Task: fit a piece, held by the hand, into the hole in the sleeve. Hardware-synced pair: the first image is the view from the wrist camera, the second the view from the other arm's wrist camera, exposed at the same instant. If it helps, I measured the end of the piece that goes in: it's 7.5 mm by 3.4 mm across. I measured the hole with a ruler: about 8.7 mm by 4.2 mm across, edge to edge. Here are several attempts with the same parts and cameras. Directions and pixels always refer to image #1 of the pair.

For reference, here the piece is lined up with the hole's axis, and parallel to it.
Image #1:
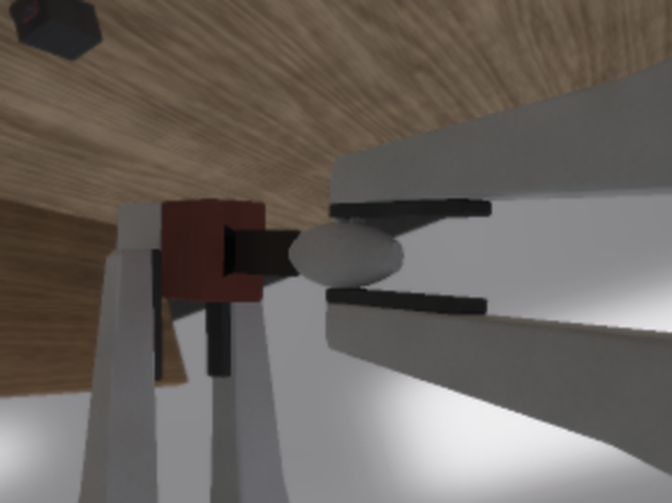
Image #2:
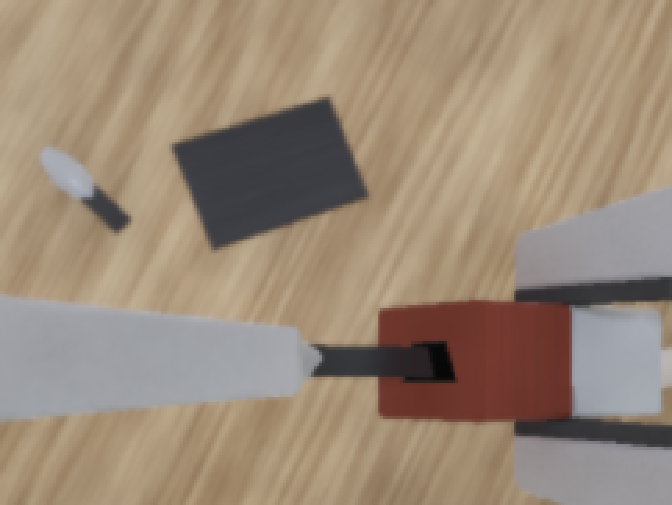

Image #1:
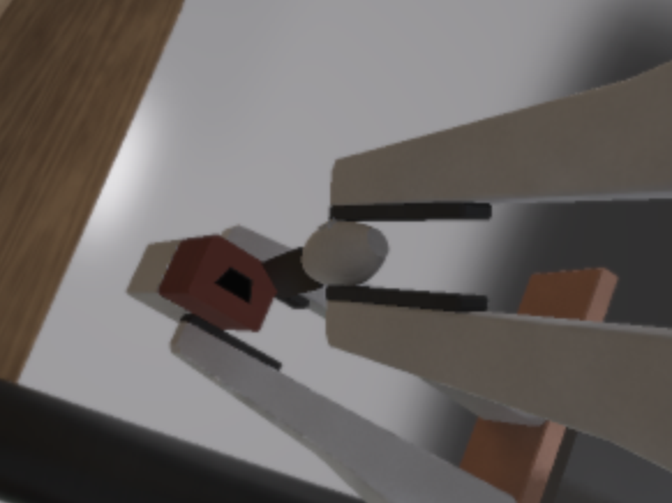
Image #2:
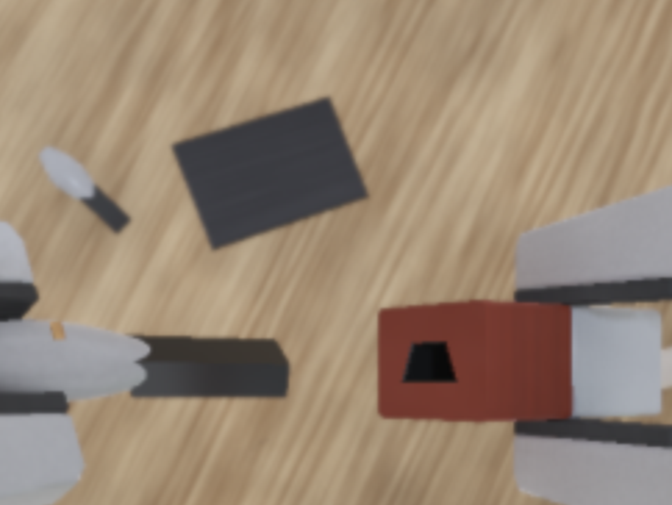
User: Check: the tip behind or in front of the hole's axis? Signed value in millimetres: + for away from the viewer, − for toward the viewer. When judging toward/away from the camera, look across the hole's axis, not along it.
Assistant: -2
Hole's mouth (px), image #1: [236, 283]
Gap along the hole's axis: 19 mm

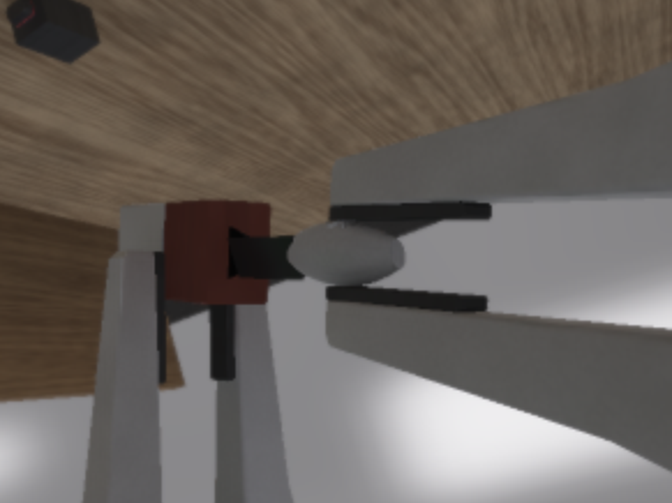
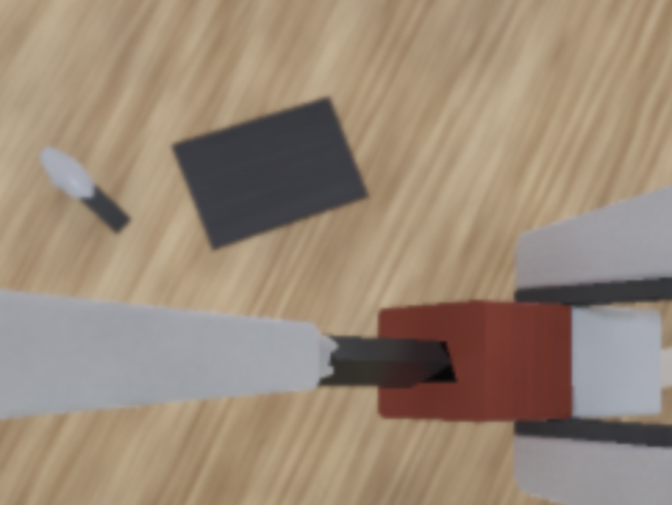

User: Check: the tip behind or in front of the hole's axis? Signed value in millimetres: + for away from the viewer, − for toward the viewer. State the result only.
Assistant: 0
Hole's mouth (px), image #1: [239, 252]
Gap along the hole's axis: 0 mm
